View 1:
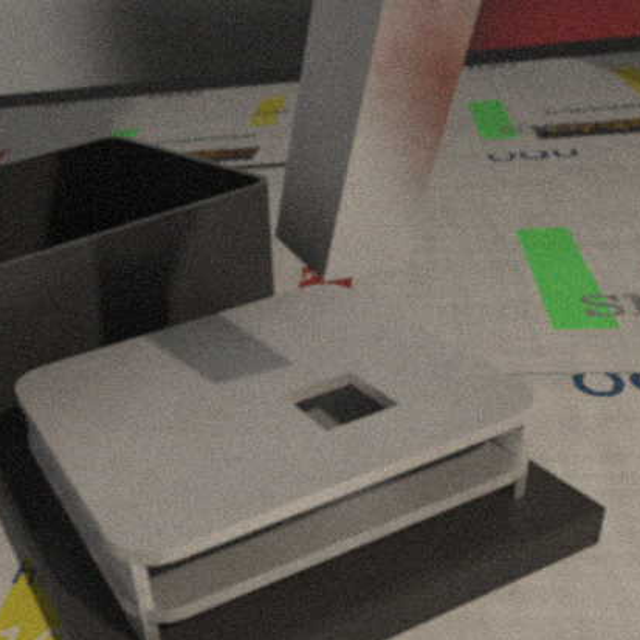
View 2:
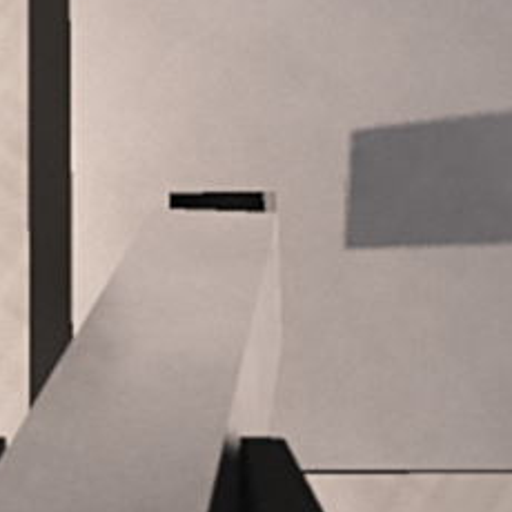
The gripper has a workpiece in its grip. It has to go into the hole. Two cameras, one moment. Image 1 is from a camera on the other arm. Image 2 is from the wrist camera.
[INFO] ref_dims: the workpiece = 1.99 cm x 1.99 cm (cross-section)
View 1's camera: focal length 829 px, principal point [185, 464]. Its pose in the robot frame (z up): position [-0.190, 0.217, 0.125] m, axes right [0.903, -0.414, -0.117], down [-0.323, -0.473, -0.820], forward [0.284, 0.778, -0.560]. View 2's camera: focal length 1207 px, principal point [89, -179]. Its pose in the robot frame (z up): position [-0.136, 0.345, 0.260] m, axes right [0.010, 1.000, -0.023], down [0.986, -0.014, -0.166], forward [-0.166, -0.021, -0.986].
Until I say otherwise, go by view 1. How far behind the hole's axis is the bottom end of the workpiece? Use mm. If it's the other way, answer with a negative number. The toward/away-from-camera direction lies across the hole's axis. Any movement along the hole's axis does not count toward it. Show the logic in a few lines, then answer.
Leading end at [338, 252], hole at [339, 399]
Gap along the axis ≈ 39.1 mm
Pushed straight in, it lands at [340, 411]
Its miss has a component of 11.5 px toward the viewer
Scale that way ≈ 2.15 px/mm
Offset = 11.5 / 2.15 = 5.3 mm
Final answer: -5.3
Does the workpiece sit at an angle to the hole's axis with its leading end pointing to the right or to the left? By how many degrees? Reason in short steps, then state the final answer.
Leading end at [338, 252]
30 mm back along its center line: [371, 104]
If it were straight, that would be at [336, 99]
The difference has a component of 34.8 px to the right
At about 5.45 px/mm, that's 34.8 / 5.45 = 6.4 mm
Its rear end leans asin(6.4 / 30) = 12° that way, so its leading end points to the left
Final answer: 12° left
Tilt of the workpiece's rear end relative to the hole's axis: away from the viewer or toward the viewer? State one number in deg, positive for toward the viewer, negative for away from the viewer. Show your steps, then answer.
If it were straight, the workpiece would be seen about 69° from end-on
It's seen about 64° from end-on
Its rear end leans 69 - 64 = 5° toward the viewer, so its leading end points away from the viewer
Final answer: 5
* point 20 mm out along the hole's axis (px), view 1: [338, 324]
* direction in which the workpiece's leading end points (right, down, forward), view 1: [-0.08, 0.74, 0.66]
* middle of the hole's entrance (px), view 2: [224, 247]
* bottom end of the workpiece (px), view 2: [215, 274]
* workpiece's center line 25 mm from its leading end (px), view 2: [194, 335]
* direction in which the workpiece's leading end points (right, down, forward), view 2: [0.22, 0.03, 0.98]
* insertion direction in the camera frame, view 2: [0.02, 0.17, 0.99]
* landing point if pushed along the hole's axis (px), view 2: [199, 232]
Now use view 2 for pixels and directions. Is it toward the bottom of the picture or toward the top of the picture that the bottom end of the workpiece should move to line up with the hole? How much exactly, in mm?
2.7 mm down
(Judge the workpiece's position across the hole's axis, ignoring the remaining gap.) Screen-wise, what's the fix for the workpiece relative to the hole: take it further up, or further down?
Take it further down on the screen.
